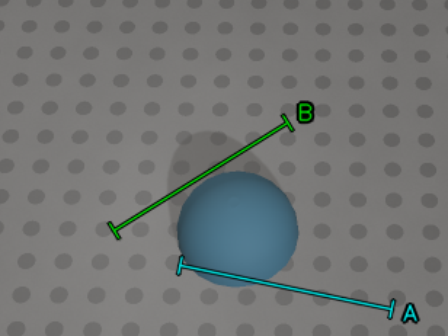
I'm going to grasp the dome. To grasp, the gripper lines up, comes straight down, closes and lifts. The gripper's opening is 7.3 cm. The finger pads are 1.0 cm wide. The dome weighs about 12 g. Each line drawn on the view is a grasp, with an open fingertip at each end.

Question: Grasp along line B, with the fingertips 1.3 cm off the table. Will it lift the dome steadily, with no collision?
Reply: No.
